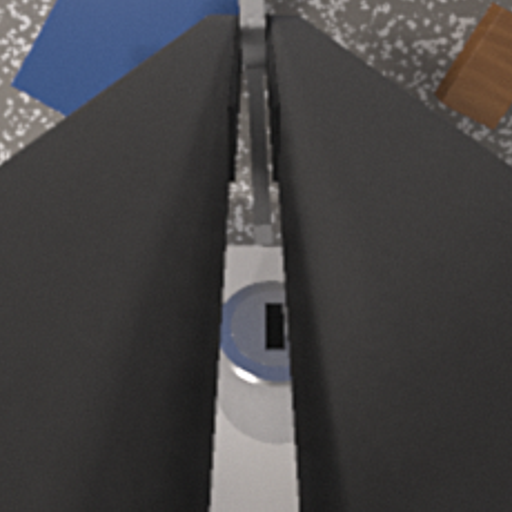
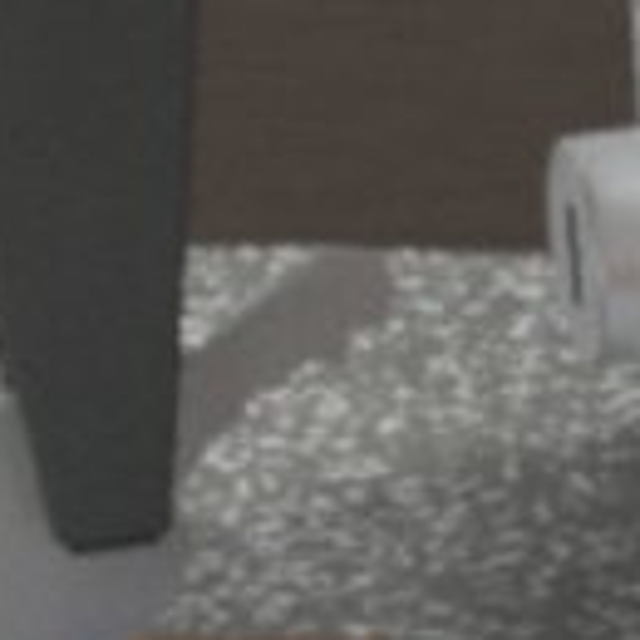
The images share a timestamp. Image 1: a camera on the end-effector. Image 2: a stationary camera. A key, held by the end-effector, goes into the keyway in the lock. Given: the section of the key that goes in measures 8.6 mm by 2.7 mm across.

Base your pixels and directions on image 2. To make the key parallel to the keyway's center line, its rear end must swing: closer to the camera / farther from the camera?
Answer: closer

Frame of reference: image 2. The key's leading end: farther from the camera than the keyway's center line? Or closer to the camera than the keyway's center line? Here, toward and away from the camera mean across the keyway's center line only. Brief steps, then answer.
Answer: Image 2: tip at (384, 265), keyway at (574, 255)
Image 1: tip at (263, 243), keyway at (275, 325)
Let g be the gap along the axis, d the offset away from image 2's camera, and s the offset downward in image 2
s ≈ -1.4 mm
In image 2 it looks 16.1 mm out along the axis: 0.98 g + 0.19 d = 16.1
In image 1 it looks -1.8 mm across the axis (right is positive): 0.96 d - 0.29 s = -1.8
Solving: g = 16.9 mm, d = -2.3 mm
Answer: closer

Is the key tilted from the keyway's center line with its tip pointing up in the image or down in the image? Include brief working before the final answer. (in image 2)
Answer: Tip at (384, 265)
30 mm back along its center line: (109, 482)
If it were straight, that would be at (40, 313)
The difference has a component of 177.8 px down in the image
At about 11.74 px/mm, that's 177.8 / 11.74 = 15.1 mm
Its rear end leans asin(15.1 / 30) = 30° that way, so its tip points up in the image
Answer: up

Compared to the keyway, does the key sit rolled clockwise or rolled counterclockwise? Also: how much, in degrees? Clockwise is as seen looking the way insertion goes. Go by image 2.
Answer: counterclockwise, 1°

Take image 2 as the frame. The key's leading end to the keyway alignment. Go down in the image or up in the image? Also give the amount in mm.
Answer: down, 1.4 mm
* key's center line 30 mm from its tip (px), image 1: (254, 51)
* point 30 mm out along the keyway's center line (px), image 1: (276, 159)
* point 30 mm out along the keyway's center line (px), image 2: (233, 302)
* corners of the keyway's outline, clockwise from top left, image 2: (566, 199), (574, 208), (582, 311), (574, 302)
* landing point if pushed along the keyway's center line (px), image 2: (577, 238)
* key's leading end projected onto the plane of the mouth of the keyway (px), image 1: (263, 335)
